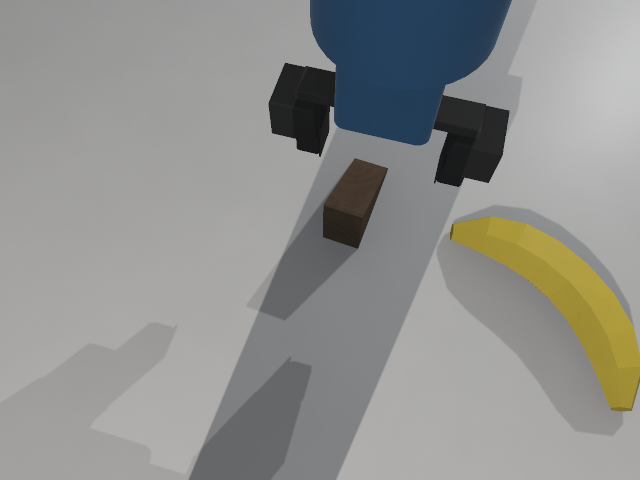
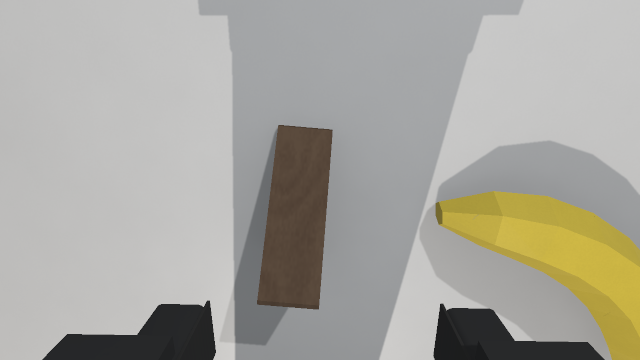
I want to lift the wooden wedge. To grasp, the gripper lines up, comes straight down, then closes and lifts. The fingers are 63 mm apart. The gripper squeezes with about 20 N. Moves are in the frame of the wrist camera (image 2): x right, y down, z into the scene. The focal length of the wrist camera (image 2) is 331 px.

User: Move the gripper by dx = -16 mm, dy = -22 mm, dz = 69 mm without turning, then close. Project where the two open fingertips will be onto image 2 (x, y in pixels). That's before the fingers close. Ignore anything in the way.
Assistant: (225, 219) and (353, 221)

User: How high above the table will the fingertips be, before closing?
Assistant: 3 mm

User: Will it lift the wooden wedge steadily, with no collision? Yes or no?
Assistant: Yes
